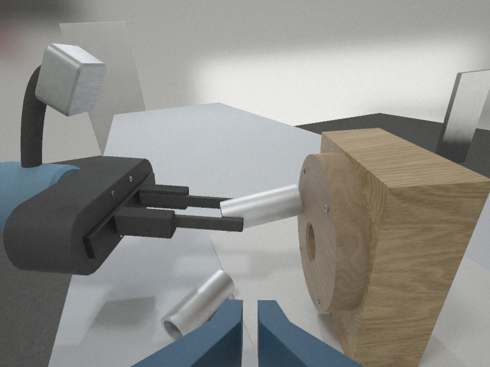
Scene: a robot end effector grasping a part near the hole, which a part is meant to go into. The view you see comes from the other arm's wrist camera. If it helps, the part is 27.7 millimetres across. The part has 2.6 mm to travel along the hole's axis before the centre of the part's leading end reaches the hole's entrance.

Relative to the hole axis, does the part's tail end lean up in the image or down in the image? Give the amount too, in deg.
Down, 10°
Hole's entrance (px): x=310, y=242
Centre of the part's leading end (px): x=297, y=199
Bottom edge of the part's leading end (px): x=301, y=214
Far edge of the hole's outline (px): x=306, y=241
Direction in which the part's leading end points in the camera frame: [0.97, -0.24, -0.03]
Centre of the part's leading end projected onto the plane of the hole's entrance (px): x=300, y=198
